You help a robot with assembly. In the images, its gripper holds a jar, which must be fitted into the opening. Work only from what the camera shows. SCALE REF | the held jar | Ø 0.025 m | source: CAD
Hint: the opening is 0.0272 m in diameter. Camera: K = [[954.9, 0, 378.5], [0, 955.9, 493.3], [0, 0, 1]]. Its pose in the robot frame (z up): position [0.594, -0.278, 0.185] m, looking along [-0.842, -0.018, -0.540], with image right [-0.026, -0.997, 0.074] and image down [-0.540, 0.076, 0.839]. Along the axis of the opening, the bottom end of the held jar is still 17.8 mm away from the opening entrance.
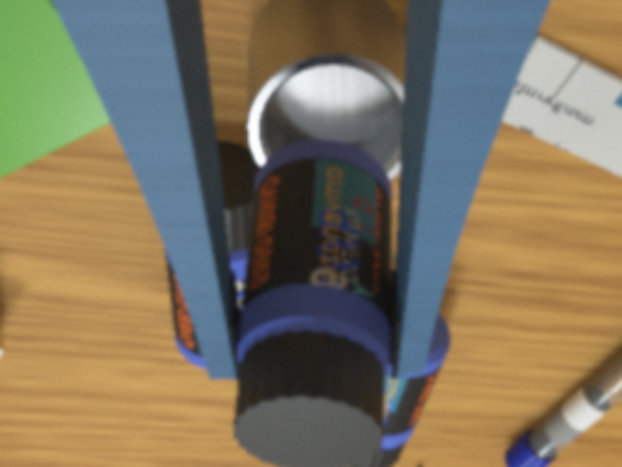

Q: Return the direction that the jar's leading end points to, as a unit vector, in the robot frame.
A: [0.11, -0.10, -0.99]

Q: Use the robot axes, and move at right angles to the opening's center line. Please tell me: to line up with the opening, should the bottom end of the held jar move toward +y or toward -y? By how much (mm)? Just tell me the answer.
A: 2 mm -y

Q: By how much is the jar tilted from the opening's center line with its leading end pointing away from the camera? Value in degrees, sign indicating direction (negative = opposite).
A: -6

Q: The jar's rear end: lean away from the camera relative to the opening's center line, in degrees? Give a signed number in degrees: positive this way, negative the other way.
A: 6

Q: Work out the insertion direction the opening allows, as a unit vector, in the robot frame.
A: [0.00, 0.00, -1.00]

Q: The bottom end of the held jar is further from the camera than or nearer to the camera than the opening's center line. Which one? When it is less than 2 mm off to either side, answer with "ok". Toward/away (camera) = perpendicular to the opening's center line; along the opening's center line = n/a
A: Nearer

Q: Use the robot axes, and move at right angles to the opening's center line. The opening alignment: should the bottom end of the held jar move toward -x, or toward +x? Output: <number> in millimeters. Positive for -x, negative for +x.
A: 3

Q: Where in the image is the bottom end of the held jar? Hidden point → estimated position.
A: [324, 184]

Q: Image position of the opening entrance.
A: [333, 133]

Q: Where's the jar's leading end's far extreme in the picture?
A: [328, 224]

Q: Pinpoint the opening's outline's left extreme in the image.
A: [263, 137]

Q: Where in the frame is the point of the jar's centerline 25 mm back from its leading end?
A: [317, 294]

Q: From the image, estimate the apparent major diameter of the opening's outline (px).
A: 139

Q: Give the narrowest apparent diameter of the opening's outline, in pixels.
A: 119

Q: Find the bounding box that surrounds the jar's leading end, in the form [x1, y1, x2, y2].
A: [267, 140, 381, 224]

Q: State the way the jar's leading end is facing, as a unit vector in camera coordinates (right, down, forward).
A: [0.02, -0.89, 0.45]

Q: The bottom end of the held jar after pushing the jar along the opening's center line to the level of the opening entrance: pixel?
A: [320, 123]

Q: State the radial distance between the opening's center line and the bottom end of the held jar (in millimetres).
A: 3
